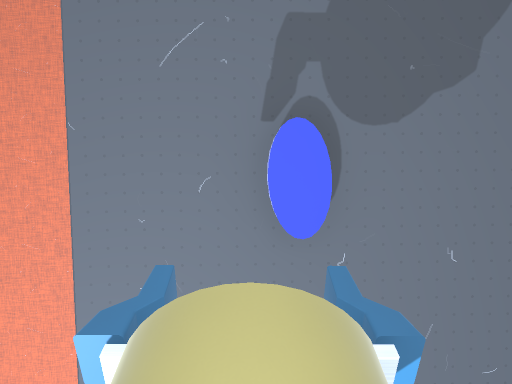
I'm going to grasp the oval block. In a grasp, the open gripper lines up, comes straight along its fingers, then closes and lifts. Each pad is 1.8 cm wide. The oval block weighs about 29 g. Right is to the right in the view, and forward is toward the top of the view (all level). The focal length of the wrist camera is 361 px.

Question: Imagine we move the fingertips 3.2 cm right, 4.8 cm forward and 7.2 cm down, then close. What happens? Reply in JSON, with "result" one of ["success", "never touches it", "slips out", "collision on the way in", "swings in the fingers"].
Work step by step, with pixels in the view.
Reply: Open fingertips: (248, 173) and (353, 174)
Their height above the table: 0.8 cm
Way in: clear.
The fingers overlap it by 0.9 cm from their tips.
Width at the pads: 3.9 cm
Once gripped, the pads press on it head-on.
Weight: about 29 g
Center of mass: (298, 178)
The pads can hold that.
Answer: {"result": "success"}

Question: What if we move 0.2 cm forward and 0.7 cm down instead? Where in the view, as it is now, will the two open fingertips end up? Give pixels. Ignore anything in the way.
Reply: (178, 273) and (322, 273)

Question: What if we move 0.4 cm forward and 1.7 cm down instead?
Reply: (182, 263) and (318, 263)

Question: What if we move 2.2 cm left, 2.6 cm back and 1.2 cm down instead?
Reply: (135, 325) and (274, 326)

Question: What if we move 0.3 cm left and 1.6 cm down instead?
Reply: (176, 272) and (312, 272)
